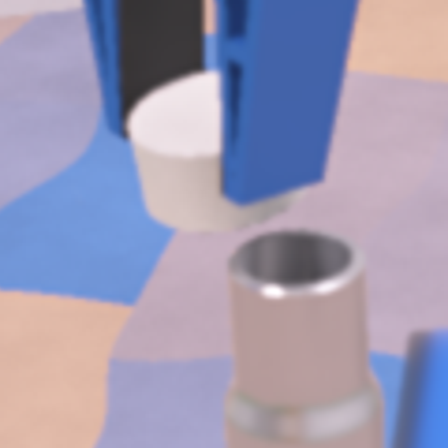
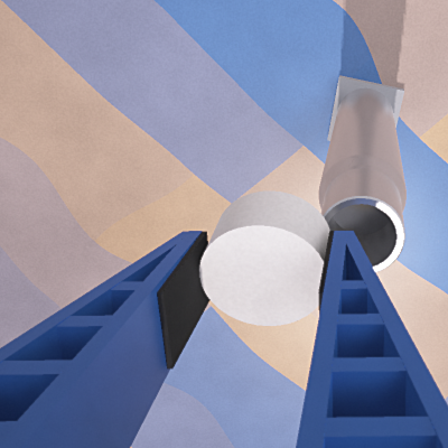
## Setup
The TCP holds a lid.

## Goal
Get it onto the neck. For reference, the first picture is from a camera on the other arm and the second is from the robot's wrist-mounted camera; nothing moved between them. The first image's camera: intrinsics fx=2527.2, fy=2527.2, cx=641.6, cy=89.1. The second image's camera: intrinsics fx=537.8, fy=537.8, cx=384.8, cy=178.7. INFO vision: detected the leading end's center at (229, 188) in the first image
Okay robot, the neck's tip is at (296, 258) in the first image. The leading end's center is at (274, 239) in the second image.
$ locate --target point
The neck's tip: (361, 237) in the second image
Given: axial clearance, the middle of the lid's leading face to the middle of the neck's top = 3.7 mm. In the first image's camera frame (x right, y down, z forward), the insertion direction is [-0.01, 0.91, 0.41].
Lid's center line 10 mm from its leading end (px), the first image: (216, 126)
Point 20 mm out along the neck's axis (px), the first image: (289, 123)
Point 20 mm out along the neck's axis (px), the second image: (359, 289)
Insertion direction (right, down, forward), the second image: [-0.03, -0.35, 0.94]
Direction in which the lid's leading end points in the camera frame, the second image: [-0.03, -0.48, 0.88]
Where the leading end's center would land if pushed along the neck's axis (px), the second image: (277, 231)
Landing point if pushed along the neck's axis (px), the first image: (230, 212)
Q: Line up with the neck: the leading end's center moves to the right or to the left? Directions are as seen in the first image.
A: Right
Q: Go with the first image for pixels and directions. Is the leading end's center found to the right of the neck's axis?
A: No
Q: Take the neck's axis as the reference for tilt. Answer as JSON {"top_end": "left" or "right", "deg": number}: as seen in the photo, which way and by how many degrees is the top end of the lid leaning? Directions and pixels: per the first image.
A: {"top_end": "left", "deg": 7}
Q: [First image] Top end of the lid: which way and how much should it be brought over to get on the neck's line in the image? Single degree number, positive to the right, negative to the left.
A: 7°
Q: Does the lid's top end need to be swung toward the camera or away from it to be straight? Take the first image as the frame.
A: The top end needs to be swung away from the camera.
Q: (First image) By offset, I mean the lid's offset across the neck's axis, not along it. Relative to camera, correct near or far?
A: Near
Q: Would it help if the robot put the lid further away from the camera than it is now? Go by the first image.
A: No
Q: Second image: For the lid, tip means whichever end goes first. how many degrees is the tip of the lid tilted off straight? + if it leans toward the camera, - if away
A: +8°
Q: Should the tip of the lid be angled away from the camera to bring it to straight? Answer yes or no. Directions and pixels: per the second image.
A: yes
